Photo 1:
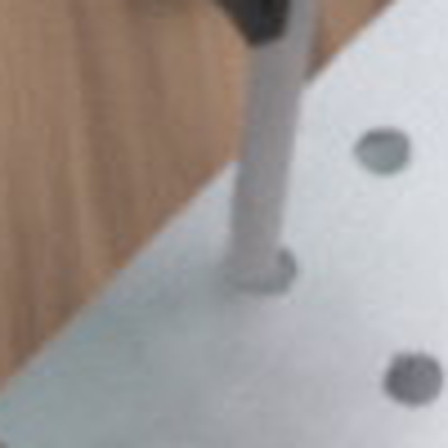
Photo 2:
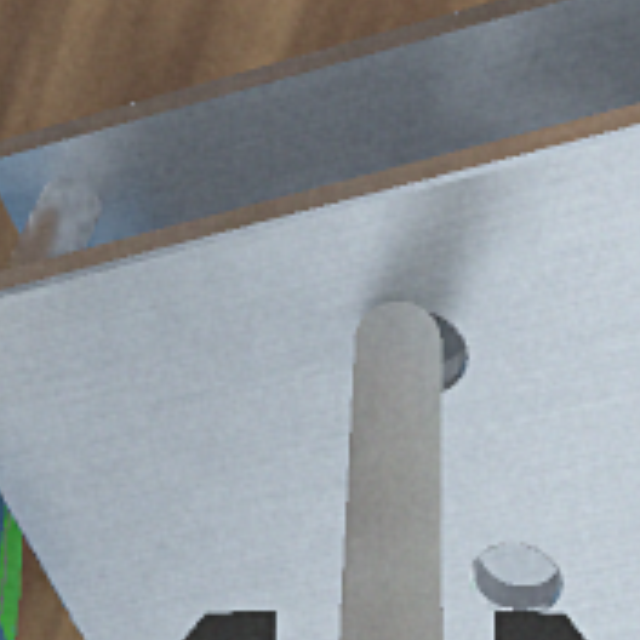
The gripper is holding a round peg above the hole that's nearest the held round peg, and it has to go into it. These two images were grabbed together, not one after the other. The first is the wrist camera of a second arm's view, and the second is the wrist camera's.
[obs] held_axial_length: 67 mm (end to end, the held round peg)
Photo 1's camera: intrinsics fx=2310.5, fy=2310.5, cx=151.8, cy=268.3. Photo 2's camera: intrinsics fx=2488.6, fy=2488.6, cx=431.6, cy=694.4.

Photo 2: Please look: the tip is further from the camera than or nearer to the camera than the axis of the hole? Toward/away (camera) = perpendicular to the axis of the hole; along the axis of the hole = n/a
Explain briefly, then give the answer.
Photo 2: tip at (397, 340), hole at (417, 353)
Photo 1: tip at (250, 261), hole at (266, 269)
Let g be the gap along the axis, d the offset away from photo 2's camera, and s the offset to the right in photo 2
s ≈ -1.6 mm
In photo 2 it looks -0.5 mm out along the axis: 0.57 g + 0.82 d + 0.01 s = -0.5
In photo 1 it looks 0.8 mm out along the axis: 0.49 g - 0.83 d + 0.27 s = 0.8
Solving: g = 0.7 mm, d = -1.1 mm
Answer: nearer
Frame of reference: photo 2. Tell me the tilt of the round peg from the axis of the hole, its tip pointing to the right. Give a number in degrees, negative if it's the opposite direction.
-7
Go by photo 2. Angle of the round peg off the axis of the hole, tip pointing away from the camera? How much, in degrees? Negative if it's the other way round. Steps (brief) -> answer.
If it were straight, the round peg would be seen about 35° from end-on
It's seen about 28° from end-on
Its rear end leans 35 - 28 = 7° nearer to the camera, so its tip points further from the camera
Answer: 7
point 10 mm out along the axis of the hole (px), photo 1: (267, 225)
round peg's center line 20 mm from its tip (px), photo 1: (266, 148)
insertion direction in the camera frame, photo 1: [0.03, 0.49, 0.87]
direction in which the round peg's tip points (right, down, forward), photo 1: [-0.05, 0.62, 0.78]
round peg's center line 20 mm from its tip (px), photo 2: (394, 485)
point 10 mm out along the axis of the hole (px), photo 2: (396, 433)
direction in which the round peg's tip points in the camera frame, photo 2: [0.00, -0.59, 0.81]
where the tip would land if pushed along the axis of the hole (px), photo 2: (399, 334)
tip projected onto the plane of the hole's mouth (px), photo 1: (250, 264)
